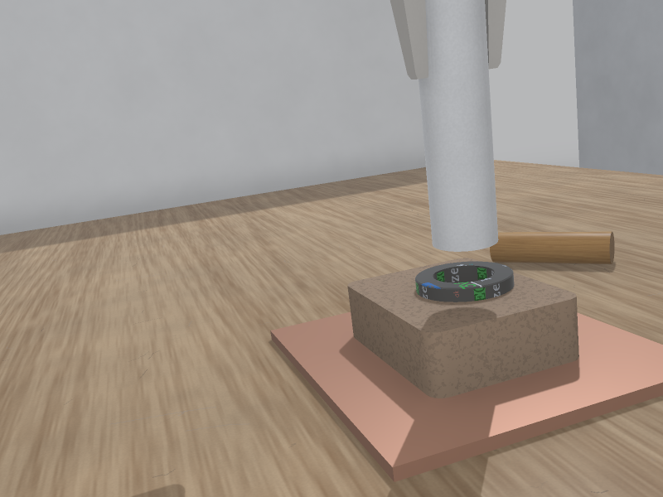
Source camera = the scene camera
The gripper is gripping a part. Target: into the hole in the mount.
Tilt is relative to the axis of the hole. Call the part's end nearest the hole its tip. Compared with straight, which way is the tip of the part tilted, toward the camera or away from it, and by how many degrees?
Away from the camera, 3°

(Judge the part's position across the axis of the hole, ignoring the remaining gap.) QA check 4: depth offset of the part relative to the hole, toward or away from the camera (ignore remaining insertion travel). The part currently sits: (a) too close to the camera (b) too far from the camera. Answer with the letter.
a

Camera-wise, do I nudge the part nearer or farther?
farther

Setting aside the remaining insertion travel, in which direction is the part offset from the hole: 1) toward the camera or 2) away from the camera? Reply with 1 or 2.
1

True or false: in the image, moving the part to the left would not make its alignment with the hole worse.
True
